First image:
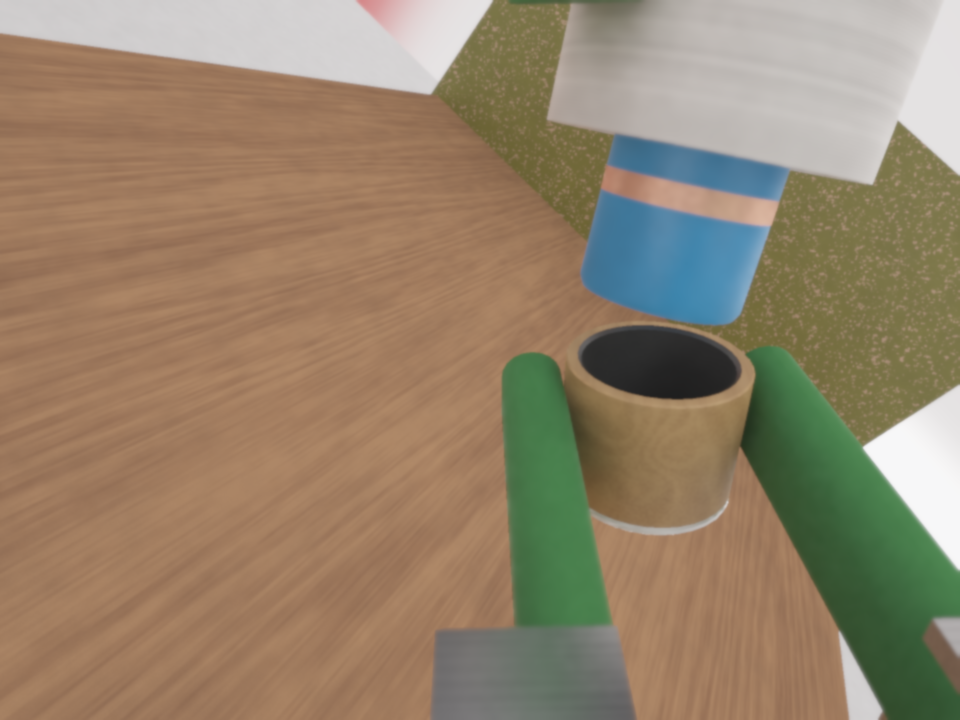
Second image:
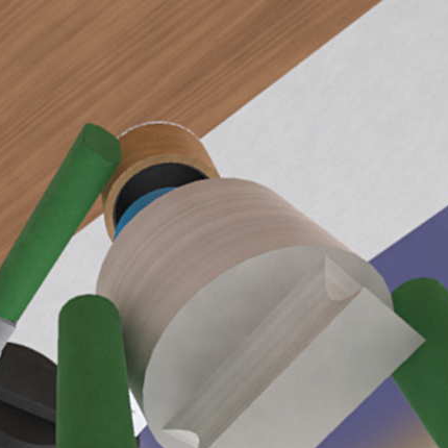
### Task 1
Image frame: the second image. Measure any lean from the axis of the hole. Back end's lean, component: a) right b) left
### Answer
a

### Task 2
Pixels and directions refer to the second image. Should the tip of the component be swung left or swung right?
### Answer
It should be swung right.

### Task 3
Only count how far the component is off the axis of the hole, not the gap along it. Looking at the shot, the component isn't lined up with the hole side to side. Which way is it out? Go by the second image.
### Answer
Left
